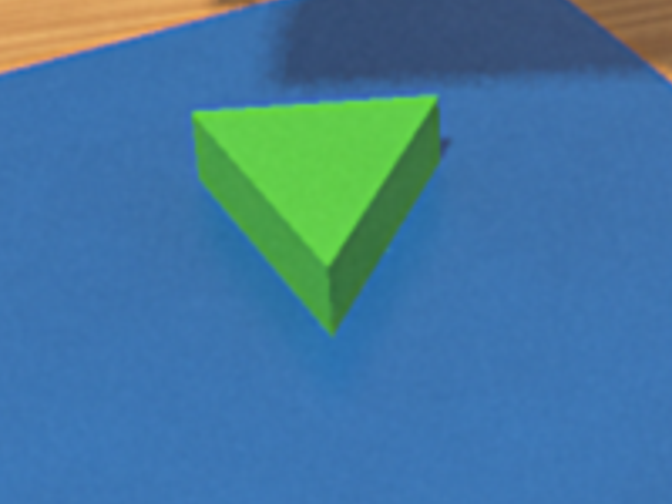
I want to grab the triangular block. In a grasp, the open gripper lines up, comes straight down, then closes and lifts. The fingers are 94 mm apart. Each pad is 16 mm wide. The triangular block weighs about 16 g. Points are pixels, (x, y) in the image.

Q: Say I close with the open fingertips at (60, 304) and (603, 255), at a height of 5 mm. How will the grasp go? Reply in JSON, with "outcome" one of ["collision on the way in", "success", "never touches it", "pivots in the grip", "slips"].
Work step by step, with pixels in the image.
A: Way in: clear.
The fingers overlap it by 10 mm from their tips.
Width at the pads: 15 mm
Once gripped, the pads press on it about 25° from head-on.
Weight: about 16 g
Center of mass: (321, 188), 24 mm horizontally from the middle of where it's gripped
The pads can hold that.
Answer: {"outcome": "success"}
